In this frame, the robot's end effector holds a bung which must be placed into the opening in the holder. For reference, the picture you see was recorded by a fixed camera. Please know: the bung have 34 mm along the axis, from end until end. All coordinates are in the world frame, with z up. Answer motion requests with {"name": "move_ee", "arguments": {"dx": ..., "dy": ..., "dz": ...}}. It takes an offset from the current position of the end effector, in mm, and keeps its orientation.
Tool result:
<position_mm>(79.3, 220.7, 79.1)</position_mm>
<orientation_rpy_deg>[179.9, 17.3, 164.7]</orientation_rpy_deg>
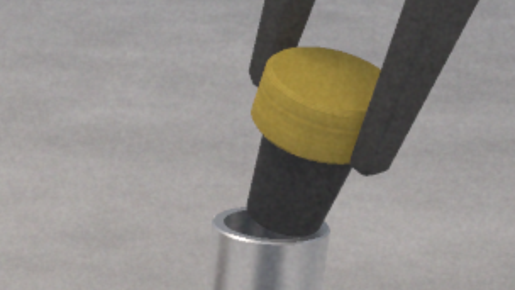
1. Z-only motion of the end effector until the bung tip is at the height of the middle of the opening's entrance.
{"name": "move_ee", "arguments": {"dx": 0.0, "dy": 0.0, "dz": -2.6}}
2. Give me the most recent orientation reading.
[179.9, 17.3, 164.7]
